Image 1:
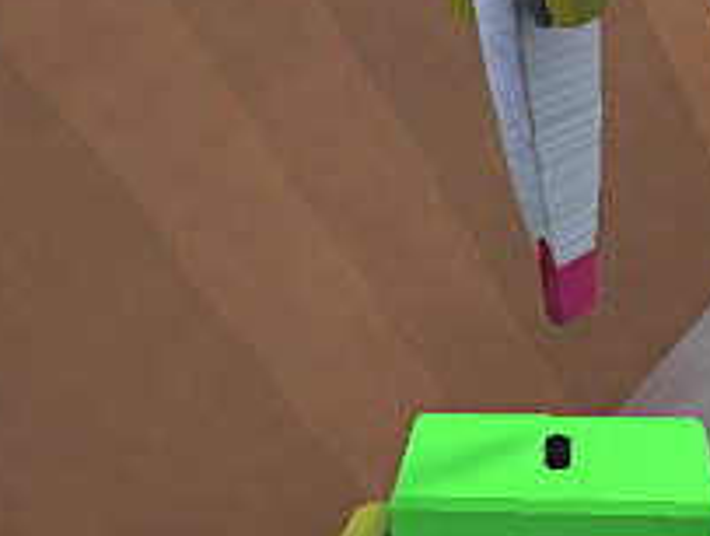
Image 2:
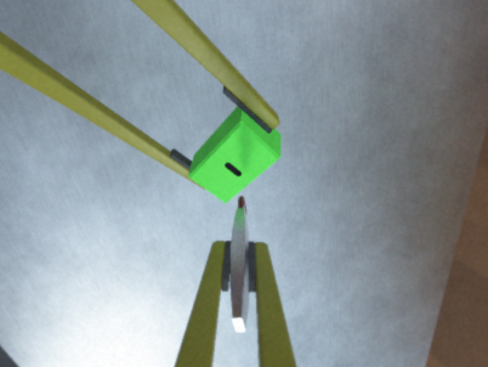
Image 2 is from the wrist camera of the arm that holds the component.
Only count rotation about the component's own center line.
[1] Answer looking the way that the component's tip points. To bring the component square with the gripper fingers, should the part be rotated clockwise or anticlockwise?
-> clockwise
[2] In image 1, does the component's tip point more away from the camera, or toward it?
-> away
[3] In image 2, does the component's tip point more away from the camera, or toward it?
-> away
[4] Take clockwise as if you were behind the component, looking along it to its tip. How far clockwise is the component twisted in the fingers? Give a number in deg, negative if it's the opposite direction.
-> -12
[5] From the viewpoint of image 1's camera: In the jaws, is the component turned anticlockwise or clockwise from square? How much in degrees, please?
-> 12° anticlockwise
